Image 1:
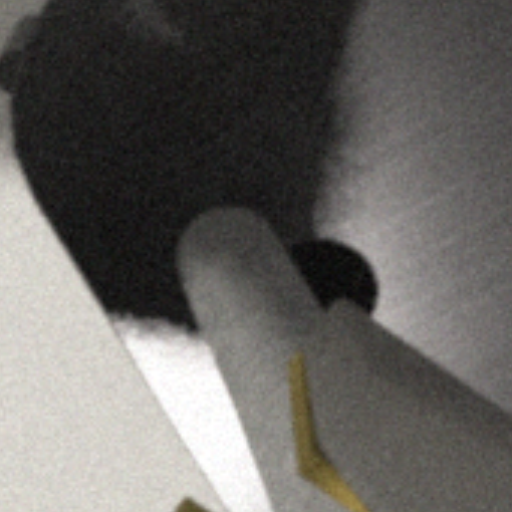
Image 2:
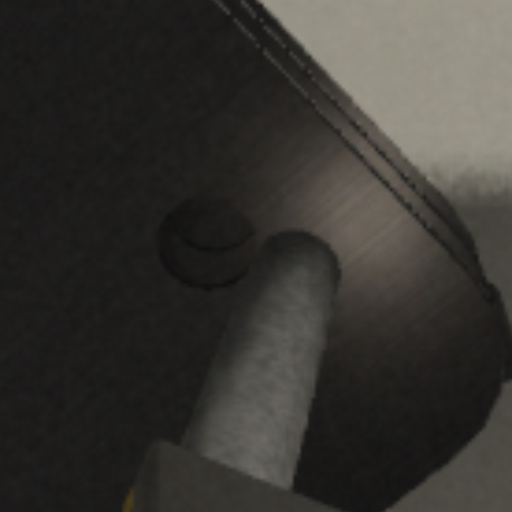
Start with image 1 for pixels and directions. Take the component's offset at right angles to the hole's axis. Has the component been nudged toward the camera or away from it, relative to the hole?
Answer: Toward it
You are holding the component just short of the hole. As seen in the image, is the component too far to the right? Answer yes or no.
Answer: No
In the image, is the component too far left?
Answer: Yes
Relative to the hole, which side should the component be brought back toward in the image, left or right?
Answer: Right
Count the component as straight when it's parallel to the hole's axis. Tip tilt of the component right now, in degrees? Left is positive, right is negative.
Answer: +7.0°
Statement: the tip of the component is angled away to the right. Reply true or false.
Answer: false
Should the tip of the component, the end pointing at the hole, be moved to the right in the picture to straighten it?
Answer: Yes
